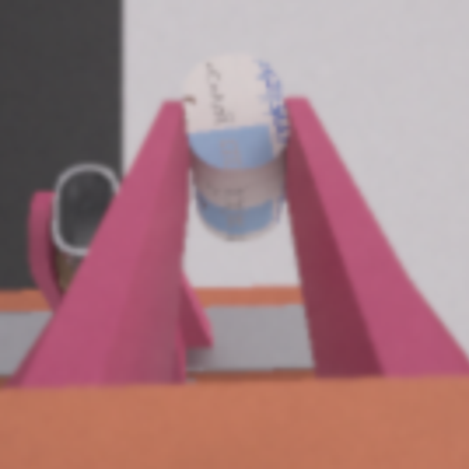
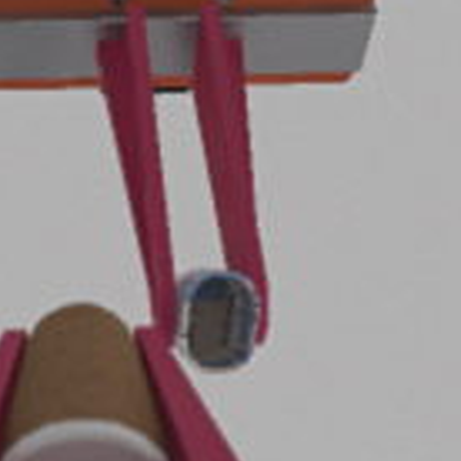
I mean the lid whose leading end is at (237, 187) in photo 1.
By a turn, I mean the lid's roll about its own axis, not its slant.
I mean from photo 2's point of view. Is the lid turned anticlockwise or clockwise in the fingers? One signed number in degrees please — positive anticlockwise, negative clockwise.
-6
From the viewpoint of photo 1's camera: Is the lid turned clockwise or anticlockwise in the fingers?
anticlockwise
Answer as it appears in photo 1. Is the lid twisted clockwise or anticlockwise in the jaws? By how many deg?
anticlockwise, 6°
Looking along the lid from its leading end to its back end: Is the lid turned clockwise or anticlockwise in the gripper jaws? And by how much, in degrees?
clockwise, 6°
